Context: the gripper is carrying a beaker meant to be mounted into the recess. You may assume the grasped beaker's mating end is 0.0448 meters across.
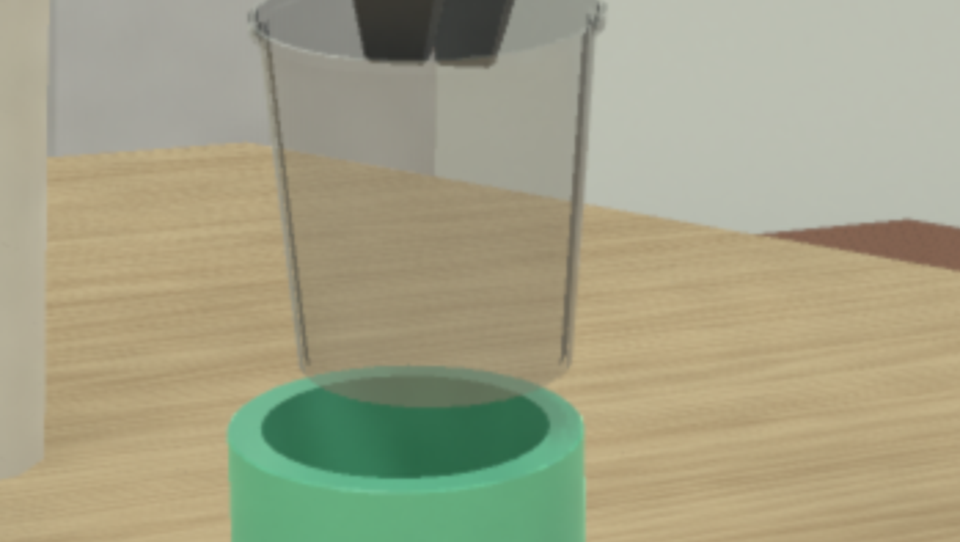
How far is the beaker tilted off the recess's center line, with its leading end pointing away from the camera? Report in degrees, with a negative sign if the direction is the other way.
1
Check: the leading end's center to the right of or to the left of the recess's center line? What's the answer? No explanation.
Right
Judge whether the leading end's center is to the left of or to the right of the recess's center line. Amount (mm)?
5 mm right
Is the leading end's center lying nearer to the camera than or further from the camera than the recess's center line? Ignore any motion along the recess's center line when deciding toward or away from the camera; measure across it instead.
Further
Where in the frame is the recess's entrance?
[404, 425]
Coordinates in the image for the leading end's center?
[435, 356]
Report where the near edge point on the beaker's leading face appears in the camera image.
[436, 407]
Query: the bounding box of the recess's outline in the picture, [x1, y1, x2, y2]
[261, 375, 550, 478]
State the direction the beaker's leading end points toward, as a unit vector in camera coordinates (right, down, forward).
[0.06, 0.95, 0.30]
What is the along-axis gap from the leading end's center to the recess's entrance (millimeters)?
10
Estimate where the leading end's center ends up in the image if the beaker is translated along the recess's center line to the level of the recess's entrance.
[436, 414]
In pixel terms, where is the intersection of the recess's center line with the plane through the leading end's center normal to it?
[403, 367]
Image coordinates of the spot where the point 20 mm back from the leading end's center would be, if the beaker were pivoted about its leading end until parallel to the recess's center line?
[432, 240]
